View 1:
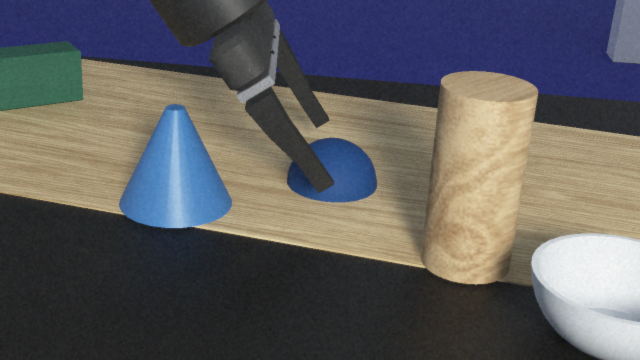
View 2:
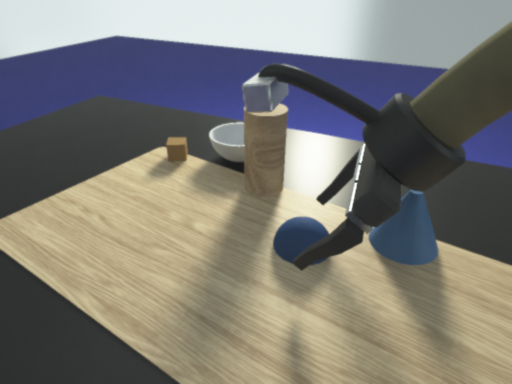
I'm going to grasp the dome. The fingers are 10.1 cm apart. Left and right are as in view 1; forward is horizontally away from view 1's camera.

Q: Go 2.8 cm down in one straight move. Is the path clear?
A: No
